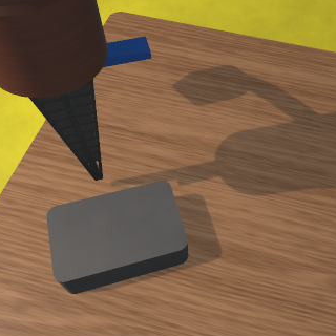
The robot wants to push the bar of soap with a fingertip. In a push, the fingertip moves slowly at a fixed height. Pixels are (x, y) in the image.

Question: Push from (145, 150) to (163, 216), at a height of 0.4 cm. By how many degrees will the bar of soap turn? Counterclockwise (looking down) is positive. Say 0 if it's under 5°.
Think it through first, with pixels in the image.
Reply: In the image, it goes mostly down.
The center of mass is at (119, 235). Projected to the push's height, it's at (121, 240).
The push's line passes right of the center of mass.
Pushing down, right of the center of mass, turns it clockwise.
Answer: -17
